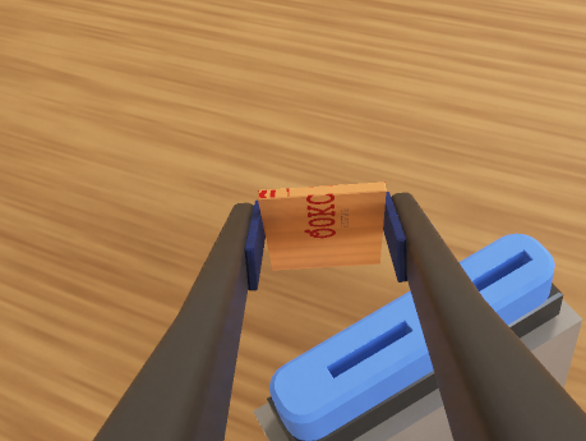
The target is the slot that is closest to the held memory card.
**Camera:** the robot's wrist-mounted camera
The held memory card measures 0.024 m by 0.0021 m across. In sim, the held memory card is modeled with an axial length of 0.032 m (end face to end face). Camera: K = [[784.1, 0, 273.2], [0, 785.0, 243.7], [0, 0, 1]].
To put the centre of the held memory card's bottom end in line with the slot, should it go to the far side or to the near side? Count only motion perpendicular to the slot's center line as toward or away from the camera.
Far side

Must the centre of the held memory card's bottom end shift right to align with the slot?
Yes

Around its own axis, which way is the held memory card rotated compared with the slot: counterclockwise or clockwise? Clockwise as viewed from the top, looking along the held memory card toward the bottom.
Clockwise

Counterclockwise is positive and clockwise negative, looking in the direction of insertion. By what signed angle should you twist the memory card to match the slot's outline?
+28°

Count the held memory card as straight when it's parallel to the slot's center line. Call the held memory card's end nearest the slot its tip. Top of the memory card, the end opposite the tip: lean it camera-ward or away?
Away

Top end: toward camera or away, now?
toward

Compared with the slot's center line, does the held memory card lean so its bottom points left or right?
Left

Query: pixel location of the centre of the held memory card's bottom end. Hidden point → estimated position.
[325, 263]

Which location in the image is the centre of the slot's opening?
[369, 348]

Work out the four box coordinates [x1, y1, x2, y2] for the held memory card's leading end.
[272, 255, 380, 270]

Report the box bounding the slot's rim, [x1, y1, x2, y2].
[326, 320, 412, 377]

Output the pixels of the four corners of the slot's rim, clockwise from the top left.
[326, 366], [404, 320], [412, 330], [333, 377]

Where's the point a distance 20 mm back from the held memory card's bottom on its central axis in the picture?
[323, 220]

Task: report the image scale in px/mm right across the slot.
3.6

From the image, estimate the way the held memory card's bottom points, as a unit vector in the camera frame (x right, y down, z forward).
[0.09, 0.45, 0.89]

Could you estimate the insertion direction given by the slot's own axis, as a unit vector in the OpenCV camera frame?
[0.18, 0.57, 0.80]

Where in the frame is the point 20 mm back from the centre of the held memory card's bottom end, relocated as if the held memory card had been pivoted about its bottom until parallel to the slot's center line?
[313, 208]

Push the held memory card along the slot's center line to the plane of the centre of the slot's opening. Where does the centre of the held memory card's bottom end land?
[349, 365]
